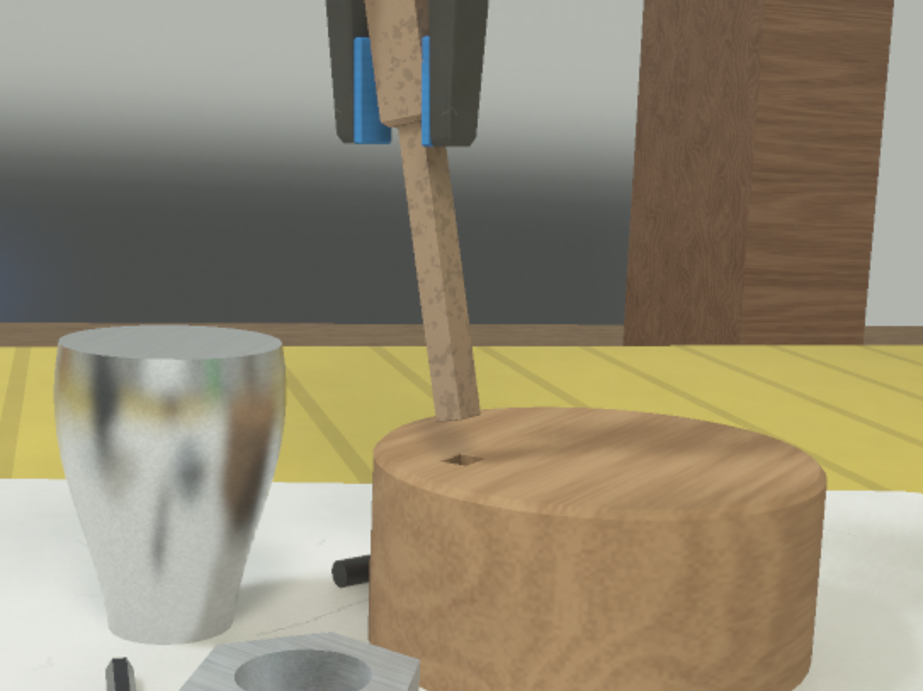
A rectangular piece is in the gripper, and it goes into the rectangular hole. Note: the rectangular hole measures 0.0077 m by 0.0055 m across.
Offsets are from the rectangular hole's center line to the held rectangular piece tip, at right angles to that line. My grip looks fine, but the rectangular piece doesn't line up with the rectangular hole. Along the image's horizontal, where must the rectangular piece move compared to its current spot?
To the right of it.

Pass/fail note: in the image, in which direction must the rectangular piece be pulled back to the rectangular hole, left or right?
Right

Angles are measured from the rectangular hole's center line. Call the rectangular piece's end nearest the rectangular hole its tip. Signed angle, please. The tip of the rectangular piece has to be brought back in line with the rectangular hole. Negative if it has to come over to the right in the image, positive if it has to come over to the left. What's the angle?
10°

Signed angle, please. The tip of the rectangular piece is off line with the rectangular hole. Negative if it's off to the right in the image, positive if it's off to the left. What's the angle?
-10°

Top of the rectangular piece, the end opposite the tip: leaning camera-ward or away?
Away
